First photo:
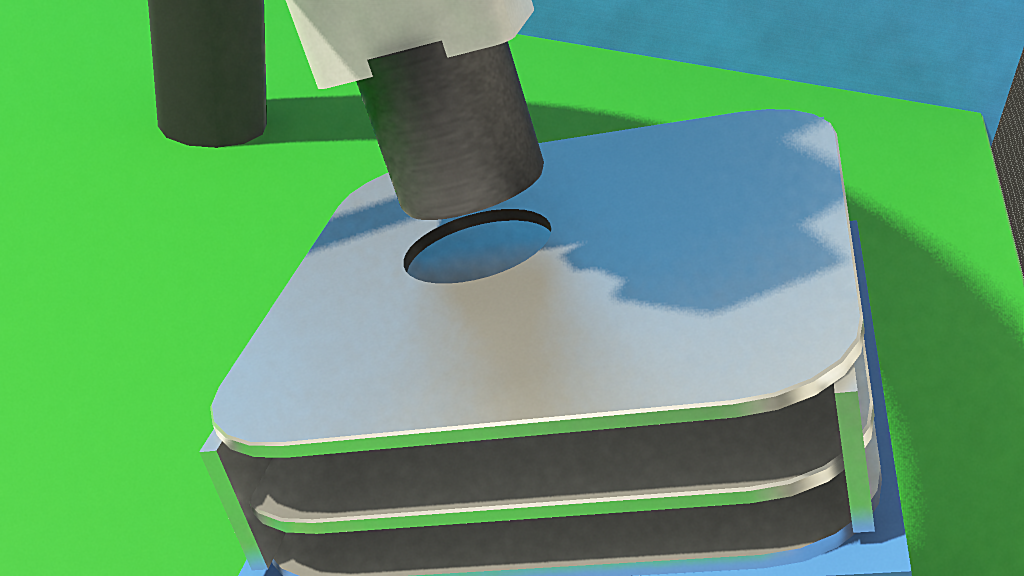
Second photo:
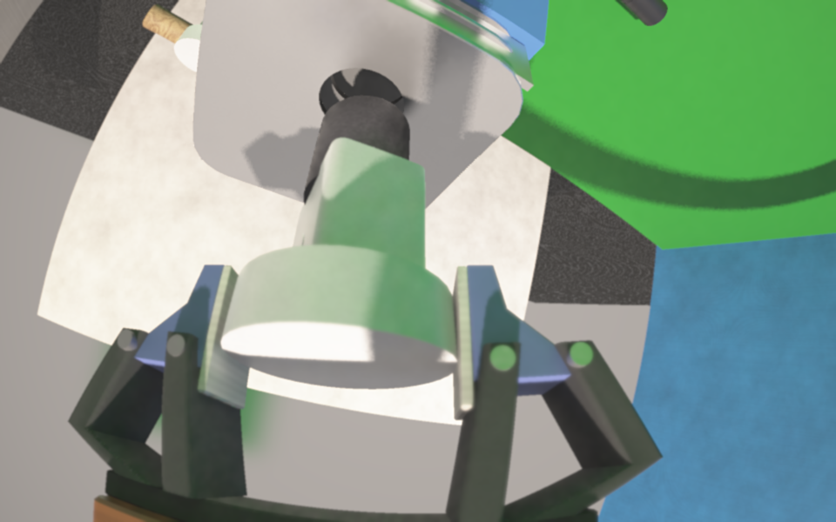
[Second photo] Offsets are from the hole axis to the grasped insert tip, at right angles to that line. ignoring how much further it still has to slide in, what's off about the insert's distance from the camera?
it's too far
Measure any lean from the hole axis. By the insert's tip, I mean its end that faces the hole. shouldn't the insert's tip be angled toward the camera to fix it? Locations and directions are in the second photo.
yes
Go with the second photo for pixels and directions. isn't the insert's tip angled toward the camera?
no
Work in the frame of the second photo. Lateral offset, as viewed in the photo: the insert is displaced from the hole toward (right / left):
Right
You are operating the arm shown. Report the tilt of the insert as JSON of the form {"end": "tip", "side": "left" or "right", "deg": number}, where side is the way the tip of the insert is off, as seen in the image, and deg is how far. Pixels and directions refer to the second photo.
{"end": "tip", "side": "left", "deg": 5}
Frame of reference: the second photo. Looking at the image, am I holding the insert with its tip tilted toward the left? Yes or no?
Yes
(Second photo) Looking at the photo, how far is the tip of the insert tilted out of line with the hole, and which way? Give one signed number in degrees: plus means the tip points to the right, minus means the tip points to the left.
-5°
